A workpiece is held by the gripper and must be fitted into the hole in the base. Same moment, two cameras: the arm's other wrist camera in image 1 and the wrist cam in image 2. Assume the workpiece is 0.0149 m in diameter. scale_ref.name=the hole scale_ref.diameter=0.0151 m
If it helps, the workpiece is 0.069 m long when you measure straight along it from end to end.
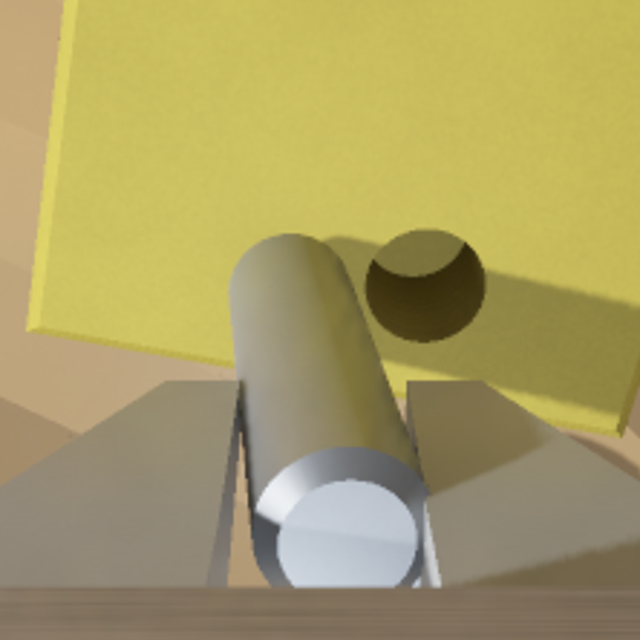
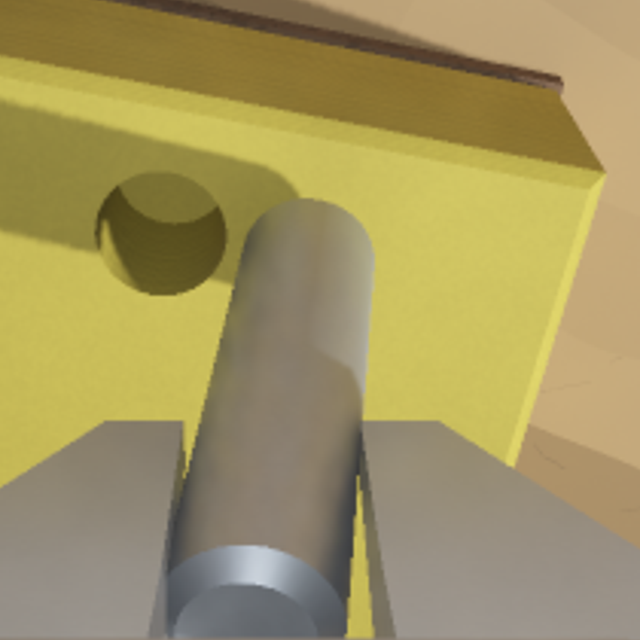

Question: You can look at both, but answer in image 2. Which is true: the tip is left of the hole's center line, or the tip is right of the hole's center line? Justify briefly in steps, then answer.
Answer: Tip at [309, 252], hole at [161, 235]
Gap along the axis ≈ 3.2 mm
Pushed straight in, it lands at [308, 242]
Its miss has a component of 148.0 px right
Scale that way ≈ 8.72 px/mm
Offset = 148.0 / 8.72 = 17.0 mm
Answer: Right
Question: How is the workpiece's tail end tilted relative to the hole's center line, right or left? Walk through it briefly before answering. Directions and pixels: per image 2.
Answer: Tip at [309, 252]
50 mm back along its center line: [269, 501]
If it were straight, that would be at [322, 470]
The difference has a component of 50.0 px left
At about 11.79 px/mm, that's 50.0 / 11.79 = 4.2 mm
Its tail end leans asin(4.2 / 50) = 5° that way, so its tip points right
Answer: Left
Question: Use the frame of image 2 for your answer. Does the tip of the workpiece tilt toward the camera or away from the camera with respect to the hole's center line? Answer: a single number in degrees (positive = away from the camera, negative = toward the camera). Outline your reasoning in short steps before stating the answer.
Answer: If it were straight, the workpiece would be seen about 21° from end-on
It's seen about 25° from end-on
Its tail end leans 25 - 21 = 4° away from the camera, so its tip points toward the camera
Answer: -4
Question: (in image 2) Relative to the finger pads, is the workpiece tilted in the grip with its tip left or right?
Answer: Right
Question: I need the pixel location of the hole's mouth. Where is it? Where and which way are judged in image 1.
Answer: [425, 286]
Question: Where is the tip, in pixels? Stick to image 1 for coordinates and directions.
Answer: [288, 288]
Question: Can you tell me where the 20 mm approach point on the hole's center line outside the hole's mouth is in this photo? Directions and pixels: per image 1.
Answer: [437, 349]
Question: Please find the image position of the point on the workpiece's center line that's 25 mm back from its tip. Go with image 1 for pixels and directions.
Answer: [304, 356]
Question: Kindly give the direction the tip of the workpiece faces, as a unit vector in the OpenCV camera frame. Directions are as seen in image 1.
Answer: [-0.09, -0.37, 0.92]
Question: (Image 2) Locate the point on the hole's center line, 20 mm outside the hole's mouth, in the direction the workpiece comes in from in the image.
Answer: [148, 304]
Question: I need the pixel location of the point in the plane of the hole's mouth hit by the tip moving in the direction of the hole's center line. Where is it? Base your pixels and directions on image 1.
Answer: [289, 279]
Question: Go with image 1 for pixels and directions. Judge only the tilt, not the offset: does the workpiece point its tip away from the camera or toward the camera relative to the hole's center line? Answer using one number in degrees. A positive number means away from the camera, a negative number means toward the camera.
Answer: 3
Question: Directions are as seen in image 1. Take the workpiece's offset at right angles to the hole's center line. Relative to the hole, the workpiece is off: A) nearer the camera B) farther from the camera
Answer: A
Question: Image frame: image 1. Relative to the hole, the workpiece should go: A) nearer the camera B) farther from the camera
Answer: B
